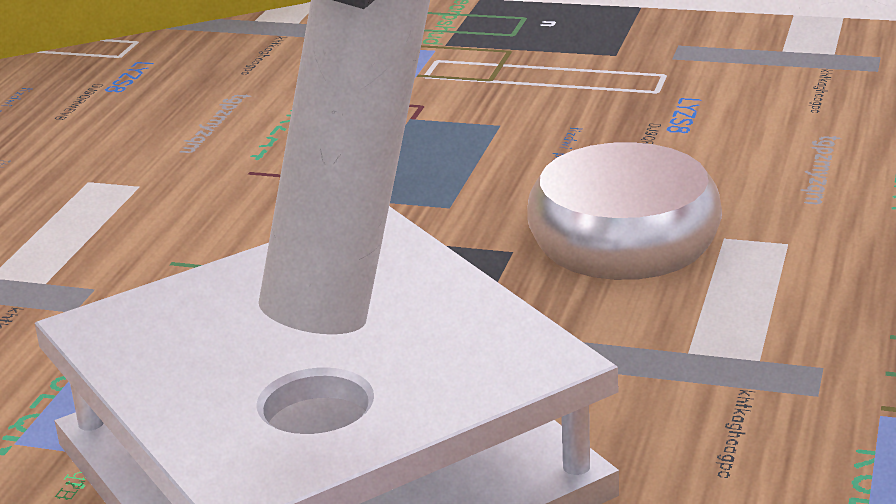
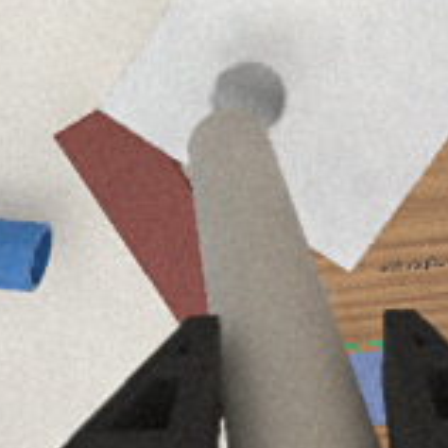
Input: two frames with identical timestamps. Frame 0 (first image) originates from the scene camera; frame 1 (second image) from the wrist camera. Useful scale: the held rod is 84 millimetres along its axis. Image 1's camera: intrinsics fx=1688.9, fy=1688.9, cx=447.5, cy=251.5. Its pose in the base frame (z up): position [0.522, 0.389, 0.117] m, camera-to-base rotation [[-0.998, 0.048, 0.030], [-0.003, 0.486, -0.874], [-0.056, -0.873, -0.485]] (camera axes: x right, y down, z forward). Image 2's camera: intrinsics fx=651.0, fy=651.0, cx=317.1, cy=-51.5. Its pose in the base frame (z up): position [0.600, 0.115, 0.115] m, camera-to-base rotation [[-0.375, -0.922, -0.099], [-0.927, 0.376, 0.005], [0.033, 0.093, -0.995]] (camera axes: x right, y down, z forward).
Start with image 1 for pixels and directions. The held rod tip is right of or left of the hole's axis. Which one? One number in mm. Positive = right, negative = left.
1.3
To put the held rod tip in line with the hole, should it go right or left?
left
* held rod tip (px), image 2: x=228, y=144
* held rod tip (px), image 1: x=312, y=310
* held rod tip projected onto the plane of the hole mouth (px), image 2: x=237, y=113
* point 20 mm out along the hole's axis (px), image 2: x=242, y=130
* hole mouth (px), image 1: x=315, y=399
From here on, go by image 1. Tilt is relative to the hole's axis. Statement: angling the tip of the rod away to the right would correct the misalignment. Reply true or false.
true
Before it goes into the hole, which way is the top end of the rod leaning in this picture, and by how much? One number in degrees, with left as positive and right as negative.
-15°
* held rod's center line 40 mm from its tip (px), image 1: x=355, y=79
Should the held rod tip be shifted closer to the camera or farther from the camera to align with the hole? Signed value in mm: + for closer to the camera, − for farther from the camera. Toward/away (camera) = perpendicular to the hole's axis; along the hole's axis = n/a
-4.2
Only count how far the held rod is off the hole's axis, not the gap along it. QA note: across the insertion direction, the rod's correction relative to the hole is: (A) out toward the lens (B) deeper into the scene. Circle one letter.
B
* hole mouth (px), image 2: x=248, y=100
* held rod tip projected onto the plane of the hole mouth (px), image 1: x=324, y=412
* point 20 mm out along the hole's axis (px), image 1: x=304, y=300
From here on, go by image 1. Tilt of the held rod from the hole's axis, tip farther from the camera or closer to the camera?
closer
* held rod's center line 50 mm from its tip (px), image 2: x=273, y=325
